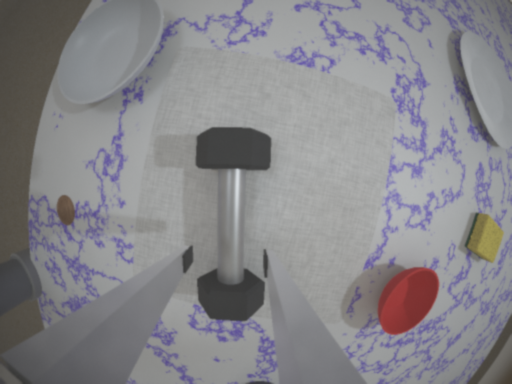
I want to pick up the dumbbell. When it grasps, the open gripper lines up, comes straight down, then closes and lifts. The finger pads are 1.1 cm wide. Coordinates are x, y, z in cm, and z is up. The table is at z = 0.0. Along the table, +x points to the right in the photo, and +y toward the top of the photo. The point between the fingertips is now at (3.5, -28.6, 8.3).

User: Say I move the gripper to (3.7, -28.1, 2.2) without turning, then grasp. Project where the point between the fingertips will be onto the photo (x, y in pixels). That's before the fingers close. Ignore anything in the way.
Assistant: (237, 227)

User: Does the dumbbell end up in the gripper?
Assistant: Yes
